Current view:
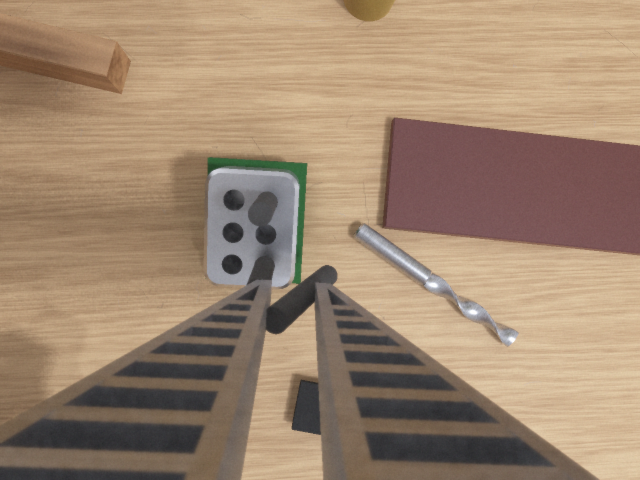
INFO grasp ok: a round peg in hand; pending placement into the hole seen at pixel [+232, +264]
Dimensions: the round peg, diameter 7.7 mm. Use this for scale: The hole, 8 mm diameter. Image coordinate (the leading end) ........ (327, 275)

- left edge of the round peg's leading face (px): (317, 274)
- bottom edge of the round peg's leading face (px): (327, 285)
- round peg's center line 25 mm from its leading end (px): (305, 294)
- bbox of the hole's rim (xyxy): [221, 254, 242, 274]
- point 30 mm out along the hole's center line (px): (219, 286)
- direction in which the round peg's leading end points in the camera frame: [0.30, -0.17, 0.94]
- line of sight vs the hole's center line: 16°
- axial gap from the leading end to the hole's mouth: 9 mm
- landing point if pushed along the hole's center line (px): (326, 268)

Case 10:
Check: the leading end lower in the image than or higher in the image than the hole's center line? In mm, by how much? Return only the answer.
2 mm lower

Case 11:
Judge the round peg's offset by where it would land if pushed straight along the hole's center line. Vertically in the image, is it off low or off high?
Low

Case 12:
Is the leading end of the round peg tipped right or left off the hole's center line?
right

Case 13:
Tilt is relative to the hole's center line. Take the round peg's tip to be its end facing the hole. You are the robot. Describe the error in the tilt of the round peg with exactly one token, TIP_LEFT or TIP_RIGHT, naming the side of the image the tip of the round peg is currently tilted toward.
TIP_RIGHT
